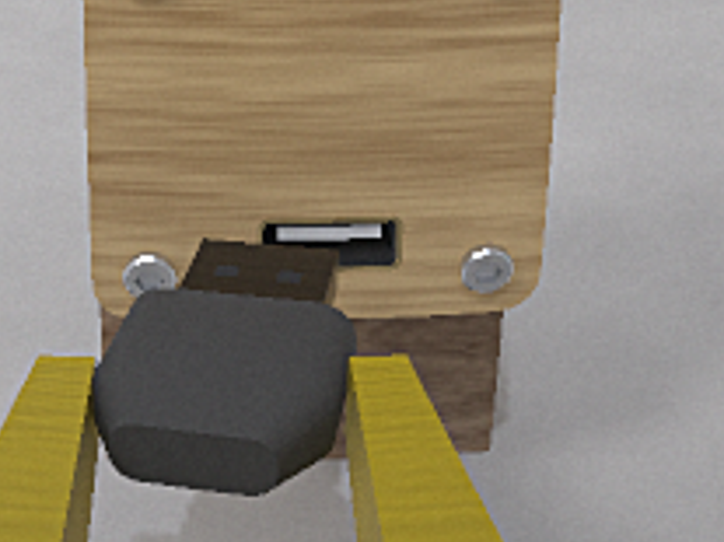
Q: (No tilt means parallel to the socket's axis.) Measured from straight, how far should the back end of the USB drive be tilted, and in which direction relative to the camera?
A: 2°, away from the camera
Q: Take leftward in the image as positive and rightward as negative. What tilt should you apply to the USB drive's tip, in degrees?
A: 12°
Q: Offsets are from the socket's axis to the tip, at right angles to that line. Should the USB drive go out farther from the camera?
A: Yes
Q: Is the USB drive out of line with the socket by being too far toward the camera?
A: Yes
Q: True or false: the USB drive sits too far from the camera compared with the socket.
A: False
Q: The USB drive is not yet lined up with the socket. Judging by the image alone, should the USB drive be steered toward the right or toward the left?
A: Toward the right
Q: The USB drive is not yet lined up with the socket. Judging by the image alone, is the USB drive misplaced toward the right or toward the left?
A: Toward the left
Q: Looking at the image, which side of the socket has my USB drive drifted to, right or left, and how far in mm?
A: Left, 5.6 mm
